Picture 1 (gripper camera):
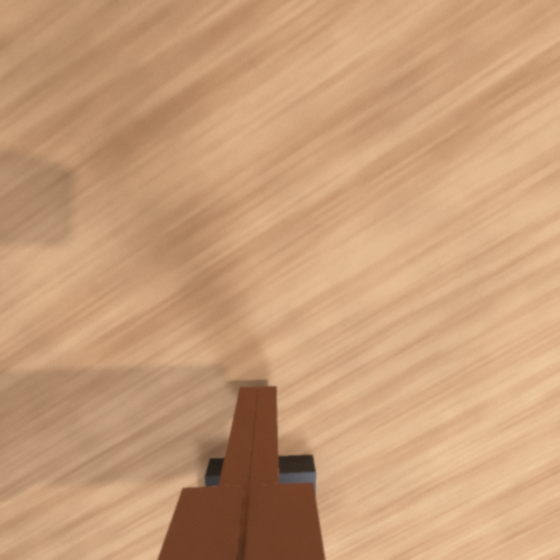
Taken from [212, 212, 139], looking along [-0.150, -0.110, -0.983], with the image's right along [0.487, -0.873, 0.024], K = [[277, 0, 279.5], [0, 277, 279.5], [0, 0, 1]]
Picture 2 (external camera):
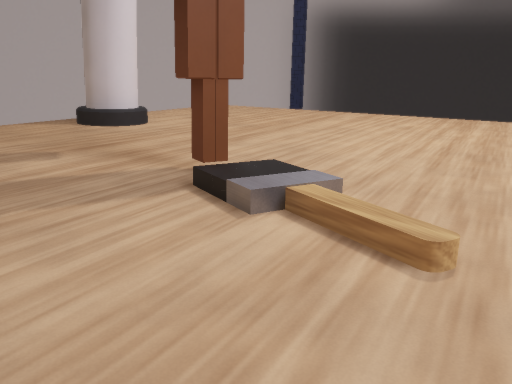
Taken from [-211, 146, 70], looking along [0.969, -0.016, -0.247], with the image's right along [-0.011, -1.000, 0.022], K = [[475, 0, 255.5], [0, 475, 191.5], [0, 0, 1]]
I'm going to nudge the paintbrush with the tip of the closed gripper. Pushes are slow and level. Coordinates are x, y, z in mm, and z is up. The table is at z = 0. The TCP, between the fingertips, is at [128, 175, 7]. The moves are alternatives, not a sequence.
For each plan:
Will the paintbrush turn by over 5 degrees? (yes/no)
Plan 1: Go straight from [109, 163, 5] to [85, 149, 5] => no
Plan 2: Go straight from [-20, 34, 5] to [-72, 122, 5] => yes
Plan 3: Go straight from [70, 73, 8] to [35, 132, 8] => no
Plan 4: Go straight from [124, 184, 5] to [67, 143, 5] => no
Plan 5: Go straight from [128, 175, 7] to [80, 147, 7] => no
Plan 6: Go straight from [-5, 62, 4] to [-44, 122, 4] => yes
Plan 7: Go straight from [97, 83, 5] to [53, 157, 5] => yes
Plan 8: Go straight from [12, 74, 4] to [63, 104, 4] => yes
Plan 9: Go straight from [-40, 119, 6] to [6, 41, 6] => yes
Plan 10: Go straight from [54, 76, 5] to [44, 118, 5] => no
